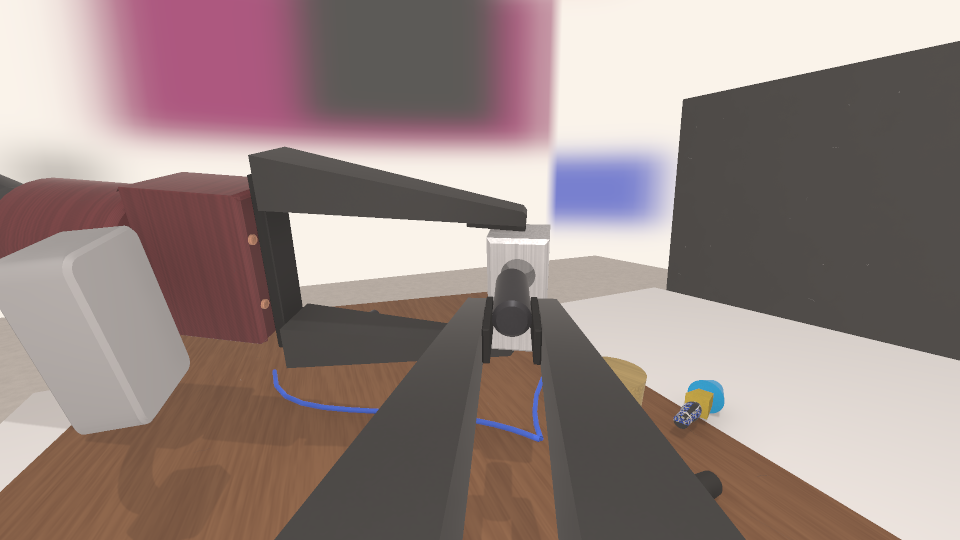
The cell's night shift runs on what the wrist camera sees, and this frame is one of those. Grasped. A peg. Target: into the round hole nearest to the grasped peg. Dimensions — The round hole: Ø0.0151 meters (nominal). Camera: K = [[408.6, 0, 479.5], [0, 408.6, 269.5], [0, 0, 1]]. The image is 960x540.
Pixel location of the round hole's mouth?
(517, 275)

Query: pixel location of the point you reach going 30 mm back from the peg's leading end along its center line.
(511, 312)

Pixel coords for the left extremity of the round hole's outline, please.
(501, 271)

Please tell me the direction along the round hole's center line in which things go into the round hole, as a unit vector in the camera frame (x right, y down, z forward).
[0.17, -0.40, 0.90]

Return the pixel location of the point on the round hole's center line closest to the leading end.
(516, 283)

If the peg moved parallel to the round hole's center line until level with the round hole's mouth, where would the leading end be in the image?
(513, 274)

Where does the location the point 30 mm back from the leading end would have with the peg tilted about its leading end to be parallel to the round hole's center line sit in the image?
(503, 319)

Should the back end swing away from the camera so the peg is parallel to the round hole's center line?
yes

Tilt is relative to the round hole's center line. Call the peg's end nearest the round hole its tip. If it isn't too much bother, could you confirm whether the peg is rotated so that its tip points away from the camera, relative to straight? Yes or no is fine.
Yes

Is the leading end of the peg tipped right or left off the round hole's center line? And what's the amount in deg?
left, 4°

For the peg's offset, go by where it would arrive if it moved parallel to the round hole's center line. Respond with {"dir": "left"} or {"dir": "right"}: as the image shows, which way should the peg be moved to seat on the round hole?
{"dir": "right"}

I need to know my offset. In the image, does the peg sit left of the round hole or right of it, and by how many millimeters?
Left of it, 1.7 mm
